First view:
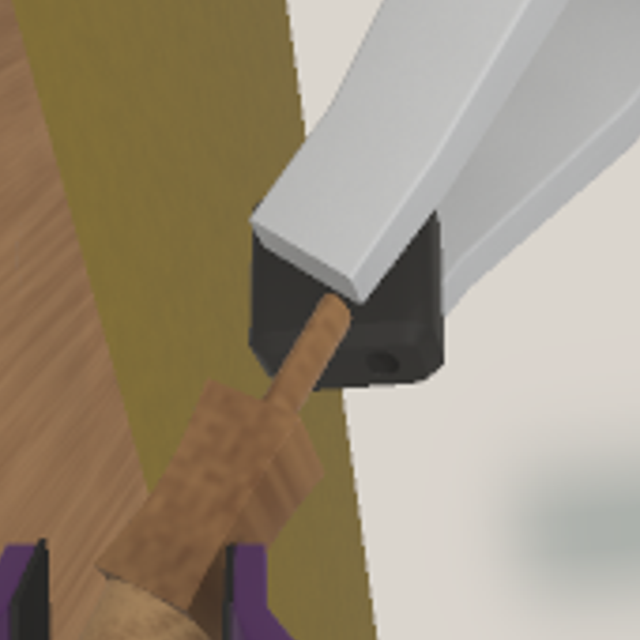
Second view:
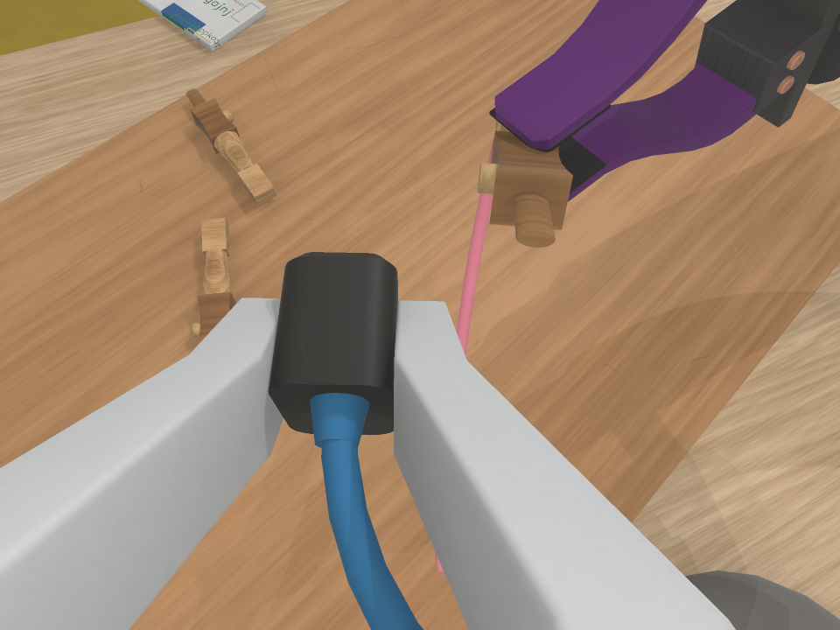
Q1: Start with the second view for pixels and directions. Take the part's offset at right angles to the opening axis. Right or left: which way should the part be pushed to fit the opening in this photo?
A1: It should be pushed to the left.
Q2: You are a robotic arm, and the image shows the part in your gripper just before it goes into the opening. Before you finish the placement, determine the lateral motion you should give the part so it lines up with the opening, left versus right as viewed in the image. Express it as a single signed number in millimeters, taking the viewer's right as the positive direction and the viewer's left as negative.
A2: -30 mm
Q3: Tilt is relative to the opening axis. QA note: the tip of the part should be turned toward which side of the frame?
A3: Right
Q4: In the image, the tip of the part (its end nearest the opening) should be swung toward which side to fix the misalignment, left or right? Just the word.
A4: right
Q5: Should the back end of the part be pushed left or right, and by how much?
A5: Left, 4°
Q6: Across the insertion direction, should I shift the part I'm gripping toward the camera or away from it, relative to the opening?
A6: I should shift it toward the camera.
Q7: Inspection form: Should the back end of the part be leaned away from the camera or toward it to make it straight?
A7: The back end should be leaned 28° toward the camera.
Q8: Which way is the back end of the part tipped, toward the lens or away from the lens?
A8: Away from the lens
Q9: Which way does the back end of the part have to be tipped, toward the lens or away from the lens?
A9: Toward the lens
